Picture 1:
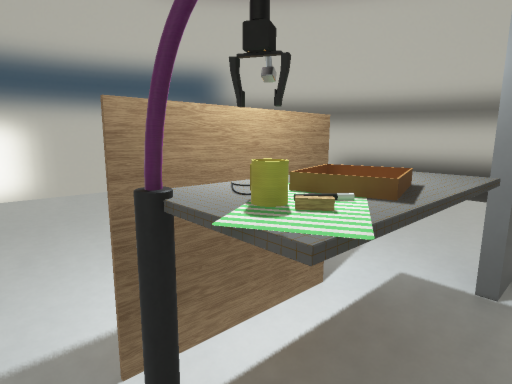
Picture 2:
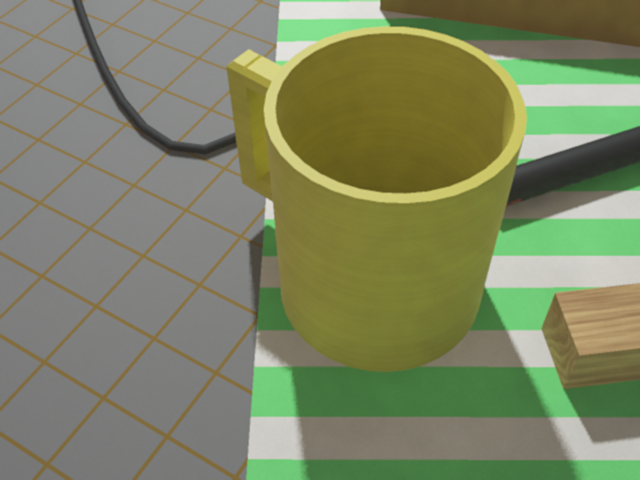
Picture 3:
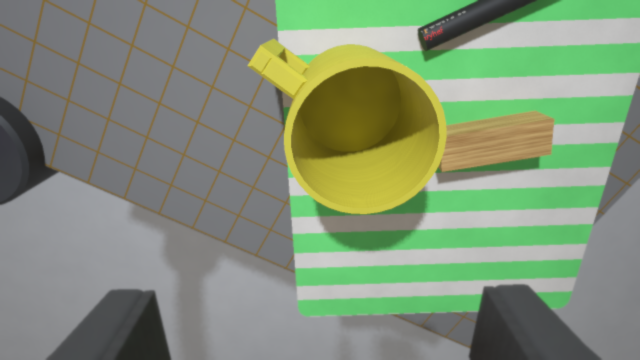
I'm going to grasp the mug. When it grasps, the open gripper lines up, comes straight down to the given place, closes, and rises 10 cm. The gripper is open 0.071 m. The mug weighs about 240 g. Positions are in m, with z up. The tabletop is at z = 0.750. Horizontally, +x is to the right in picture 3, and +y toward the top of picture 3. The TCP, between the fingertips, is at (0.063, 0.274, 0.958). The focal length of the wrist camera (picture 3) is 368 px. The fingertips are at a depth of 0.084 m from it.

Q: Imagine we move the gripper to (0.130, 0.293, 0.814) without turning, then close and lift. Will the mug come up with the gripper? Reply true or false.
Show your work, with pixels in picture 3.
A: Open fingertips: (374, 105) and (500, 104)
Their height above the table: 0.064 m
Way in: clear.
The fingers overlap it by 0.031 m from their tips.
Width at the pads: 0.008 m
Once gripped, the pads press on it about 10° from head-on.
Weight: about 240 g
Center of mass: (347, 110), 0.042 m horizontally from the middle of where it's gripped
The pads can hold that.
Answer: true
